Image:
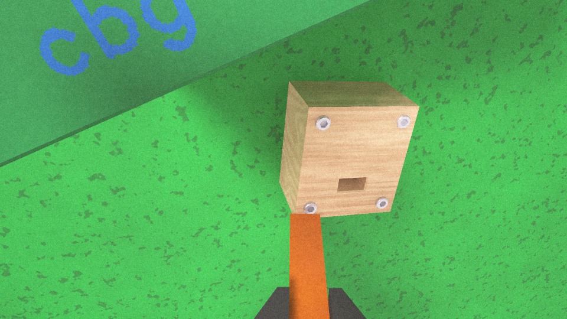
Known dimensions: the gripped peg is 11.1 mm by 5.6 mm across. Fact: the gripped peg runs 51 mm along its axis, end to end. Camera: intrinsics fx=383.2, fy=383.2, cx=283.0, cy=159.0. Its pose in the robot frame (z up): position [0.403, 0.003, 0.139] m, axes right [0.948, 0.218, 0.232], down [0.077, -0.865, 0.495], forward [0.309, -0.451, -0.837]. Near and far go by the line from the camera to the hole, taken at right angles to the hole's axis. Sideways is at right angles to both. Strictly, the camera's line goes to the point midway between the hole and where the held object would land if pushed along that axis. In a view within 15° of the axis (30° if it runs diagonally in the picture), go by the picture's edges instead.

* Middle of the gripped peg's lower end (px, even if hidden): [304, 218]
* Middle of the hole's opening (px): [352, 185]
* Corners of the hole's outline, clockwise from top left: [339, 179], [367, 177], [364, 190], [337, 192]
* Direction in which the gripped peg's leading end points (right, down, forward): [0.02, -0.51, 0.86]
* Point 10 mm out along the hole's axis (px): [362, 200]
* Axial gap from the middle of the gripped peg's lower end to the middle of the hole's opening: 4 mm
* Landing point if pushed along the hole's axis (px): [301, 211]

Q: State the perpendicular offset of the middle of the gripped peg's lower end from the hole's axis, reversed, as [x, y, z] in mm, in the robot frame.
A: [17.3, 13.5, 0.0]

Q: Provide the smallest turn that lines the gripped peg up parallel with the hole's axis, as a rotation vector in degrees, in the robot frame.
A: [-4, 14, 0]

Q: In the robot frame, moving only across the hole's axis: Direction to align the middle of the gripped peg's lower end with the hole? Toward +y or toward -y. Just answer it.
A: +y

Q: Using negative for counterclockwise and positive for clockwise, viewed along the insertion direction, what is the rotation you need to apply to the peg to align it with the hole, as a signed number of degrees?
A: +5°

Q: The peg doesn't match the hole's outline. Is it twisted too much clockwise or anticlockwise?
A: anticlockwise

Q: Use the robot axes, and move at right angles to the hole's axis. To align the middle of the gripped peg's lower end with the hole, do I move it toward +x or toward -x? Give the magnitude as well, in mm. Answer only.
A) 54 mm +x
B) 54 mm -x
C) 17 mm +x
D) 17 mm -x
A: C

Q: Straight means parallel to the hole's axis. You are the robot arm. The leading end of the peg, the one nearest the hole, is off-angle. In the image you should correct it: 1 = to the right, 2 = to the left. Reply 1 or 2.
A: 2

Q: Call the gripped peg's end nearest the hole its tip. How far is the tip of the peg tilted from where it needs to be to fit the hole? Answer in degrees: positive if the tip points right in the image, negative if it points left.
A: +13°

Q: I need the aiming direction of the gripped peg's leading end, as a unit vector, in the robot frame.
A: [0.25, 0.06, -0.97]
